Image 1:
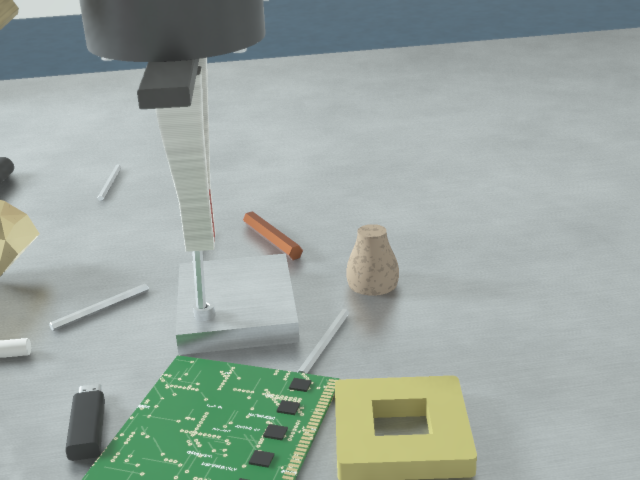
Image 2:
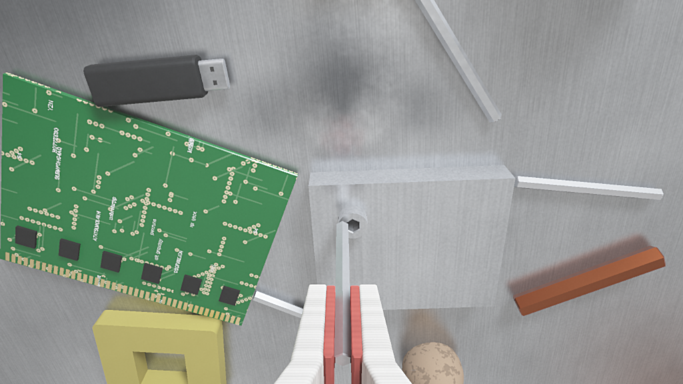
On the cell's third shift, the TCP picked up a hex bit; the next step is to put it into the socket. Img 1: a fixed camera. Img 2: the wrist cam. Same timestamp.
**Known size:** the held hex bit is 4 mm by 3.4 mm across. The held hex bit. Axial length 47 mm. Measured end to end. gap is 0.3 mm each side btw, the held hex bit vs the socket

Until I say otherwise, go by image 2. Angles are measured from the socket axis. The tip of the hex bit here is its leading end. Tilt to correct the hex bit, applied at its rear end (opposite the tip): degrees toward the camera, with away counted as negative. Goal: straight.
3°
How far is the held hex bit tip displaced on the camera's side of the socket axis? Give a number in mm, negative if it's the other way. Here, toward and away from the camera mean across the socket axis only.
0.8
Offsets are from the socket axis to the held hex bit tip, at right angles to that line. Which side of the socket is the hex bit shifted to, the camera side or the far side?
The camera side, 0.8 mm.
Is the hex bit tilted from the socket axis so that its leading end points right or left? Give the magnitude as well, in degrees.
0 degrees
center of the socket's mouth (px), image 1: (203, 305)
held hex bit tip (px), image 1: (201, 307)
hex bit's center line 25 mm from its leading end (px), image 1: (197, 252)
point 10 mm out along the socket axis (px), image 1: (201, 284)
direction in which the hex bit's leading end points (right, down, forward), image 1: [-0.01, 0.89, 0.45]
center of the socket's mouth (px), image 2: (352, 226)
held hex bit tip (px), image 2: (342, 226)
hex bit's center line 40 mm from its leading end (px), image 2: (342, 331)
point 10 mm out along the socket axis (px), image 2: (353, 245)
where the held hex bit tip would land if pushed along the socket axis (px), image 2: (342, 223)
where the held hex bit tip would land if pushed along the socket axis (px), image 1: (201, 309)
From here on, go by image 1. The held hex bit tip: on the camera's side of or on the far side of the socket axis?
camera's side
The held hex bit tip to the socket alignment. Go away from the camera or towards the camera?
away
